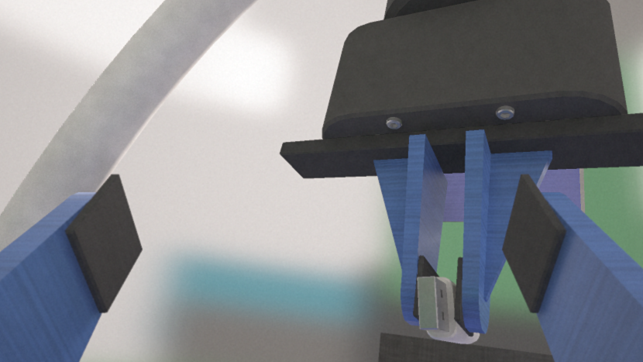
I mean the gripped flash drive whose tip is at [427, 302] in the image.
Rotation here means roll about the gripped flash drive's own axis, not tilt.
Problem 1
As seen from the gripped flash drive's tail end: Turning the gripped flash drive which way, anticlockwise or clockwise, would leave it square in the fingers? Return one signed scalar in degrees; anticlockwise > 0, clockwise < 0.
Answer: 6.3
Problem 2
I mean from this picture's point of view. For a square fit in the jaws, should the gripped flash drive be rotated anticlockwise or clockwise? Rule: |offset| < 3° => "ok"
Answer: clockwise
